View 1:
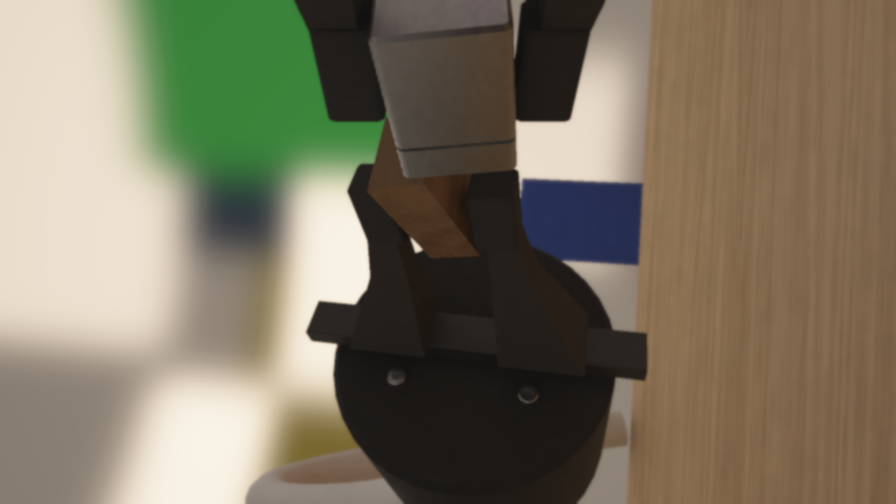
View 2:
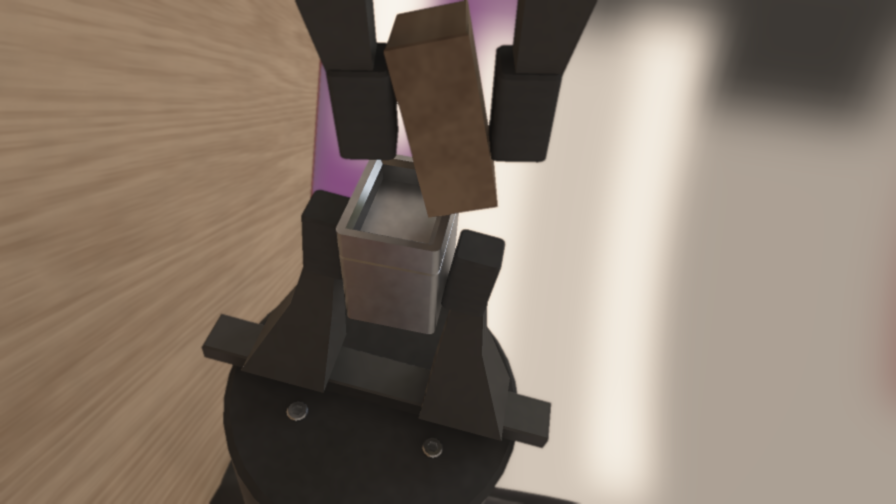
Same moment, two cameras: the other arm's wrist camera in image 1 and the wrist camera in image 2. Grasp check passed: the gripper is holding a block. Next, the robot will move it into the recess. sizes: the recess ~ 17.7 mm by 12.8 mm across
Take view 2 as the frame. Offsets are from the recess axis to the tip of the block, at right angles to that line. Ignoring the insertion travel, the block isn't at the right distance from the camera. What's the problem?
It's too close to the camera.
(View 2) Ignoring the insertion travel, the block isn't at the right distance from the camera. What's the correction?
Move it farther from the camera.
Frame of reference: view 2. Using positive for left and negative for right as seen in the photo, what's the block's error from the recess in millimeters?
-10 mm
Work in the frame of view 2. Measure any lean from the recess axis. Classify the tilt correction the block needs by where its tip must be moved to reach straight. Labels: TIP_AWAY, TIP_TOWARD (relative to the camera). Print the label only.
TIP_AWAY
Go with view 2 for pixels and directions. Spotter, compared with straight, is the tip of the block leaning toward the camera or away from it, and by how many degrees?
Toward the camera, 9°
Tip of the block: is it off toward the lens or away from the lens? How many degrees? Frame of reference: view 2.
Toward the lens, 9°
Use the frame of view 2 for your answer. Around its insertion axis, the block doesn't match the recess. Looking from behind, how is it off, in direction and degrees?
Counter-clockwise by 11°
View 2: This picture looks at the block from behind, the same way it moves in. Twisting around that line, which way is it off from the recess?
Counterclockwise.
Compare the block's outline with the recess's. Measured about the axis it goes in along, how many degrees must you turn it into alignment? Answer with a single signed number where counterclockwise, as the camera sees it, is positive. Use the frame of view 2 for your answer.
-11 degrees
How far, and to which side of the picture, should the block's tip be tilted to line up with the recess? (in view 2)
15° to the left
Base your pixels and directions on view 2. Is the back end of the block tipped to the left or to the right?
left
